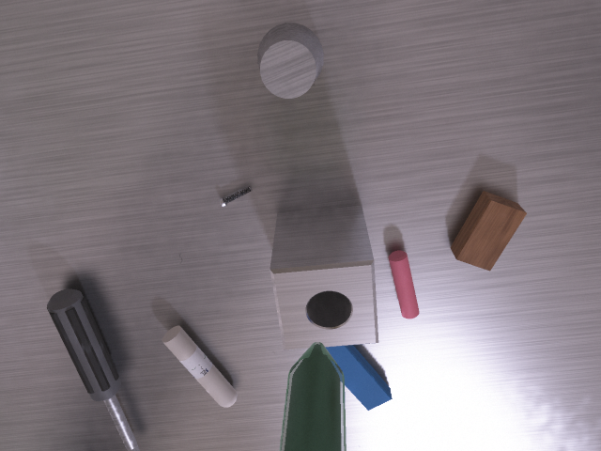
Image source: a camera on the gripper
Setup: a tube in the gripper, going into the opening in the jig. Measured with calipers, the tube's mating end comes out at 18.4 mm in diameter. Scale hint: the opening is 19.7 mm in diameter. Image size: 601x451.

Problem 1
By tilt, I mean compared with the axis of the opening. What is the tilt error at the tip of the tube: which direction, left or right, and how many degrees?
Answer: Right, 2°
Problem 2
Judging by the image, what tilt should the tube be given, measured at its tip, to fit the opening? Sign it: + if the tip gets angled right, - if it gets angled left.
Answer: -2°
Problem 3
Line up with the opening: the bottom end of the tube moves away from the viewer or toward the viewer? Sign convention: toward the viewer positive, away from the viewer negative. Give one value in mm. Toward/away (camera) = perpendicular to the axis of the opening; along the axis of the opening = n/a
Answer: -14.1
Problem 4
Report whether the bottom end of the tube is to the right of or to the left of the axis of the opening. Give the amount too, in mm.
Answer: left, 5.1 mm
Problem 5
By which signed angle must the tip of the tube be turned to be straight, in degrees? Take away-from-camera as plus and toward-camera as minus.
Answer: -3°
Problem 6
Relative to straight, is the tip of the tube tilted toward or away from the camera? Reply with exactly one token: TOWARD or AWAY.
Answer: AWAY
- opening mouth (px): x=329, y=310
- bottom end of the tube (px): x=317, y=347
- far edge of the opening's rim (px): x=329, y=328
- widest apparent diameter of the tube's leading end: 13 px
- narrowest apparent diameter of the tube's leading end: 10 px
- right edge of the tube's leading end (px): x=324, y=347
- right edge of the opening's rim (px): x=351, y=309
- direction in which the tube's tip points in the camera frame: [0.06, -0.42, 0.90]
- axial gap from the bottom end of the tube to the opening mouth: 40.0 mm
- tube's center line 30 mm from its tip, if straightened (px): x=319, y=413
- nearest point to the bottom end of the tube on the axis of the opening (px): x=333, y=376
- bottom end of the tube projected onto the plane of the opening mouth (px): x=316, y=284
